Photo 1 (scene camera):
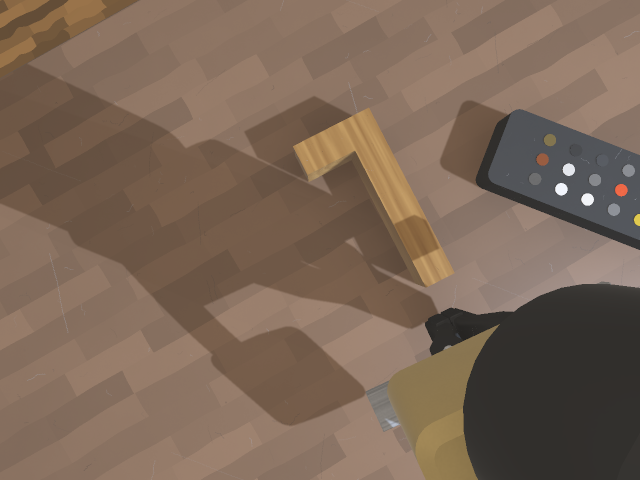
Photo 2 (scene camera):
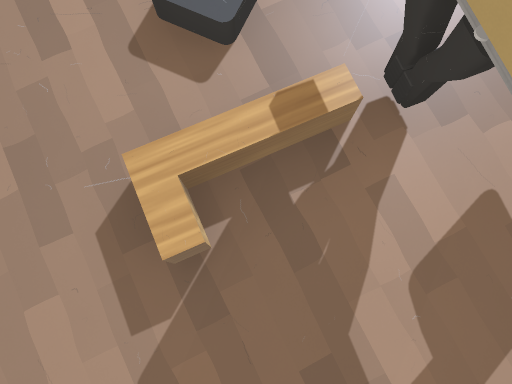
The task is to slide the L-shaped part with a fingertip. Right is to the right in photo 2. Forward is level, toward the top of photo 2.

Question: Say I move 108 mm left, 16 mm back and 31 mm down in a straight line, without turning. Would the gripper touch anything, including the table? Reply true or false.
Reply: true
